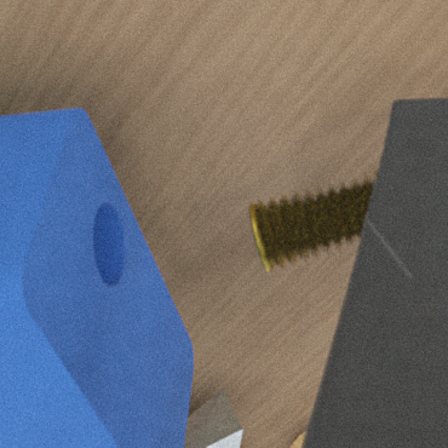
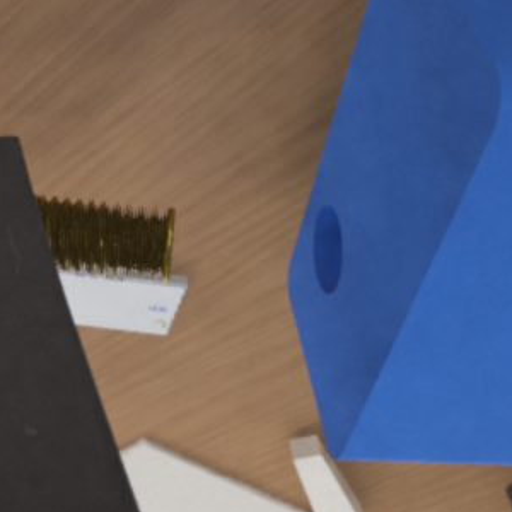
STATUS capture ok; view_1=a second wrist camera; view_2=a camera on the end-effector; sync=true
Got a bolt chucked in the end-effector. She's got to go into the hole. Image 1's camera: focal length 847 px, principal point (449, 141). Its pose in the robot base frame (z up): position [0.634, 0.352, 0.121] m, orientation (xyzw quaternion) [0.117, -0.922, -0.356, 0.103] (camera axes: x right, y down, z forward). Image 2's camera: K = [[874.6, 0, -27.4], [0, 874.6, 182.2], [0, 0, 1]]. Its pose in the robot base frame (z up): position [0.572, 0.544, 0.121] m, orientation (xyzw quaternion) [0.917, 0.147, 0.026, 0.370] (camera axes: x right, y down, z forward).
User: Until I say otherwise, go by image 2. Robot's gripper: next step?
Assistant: Swing the bolt's back end 5 deg down in the image and 8 deg towards the camera, pivoting on its tip. Shift the bolt 1.6 mm away from the camera. Then push it straight in.
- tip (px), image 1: (258, 237)
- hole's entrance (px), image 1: (109, 244)
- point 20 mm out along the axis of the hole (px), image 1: (235, 230)
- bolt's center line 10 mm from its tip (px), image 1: (318, 221)
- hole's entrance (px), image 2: (327, 249)
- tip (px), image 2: (172, 245)
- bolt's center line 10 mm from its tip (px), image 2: (106, 238)
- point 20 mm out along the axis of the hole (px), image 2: (192, 247)
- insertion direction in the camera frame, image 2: [1.00, 0.01, -0.08]
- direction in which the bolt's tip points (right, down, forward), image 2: [0.97, 0.09, -0.23]
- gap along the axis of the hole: 23.3 mm
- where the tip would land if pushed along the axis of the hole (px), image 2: (330, 247)
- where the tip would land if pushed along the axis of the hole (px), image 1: (111, 254)
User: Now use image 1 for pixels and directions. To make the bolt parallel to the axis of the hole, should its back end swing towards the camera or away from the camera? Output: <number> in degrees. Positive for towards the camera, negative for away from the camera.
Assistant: +5
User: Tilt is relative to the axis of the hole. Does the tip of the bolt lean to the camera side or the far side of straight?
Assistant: It leans to the camera side, by 5°.
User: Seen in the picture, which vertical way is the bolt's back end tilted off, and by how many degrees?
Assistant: Up, 9°
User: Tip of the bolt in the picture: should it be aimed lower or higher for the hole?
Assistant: higher
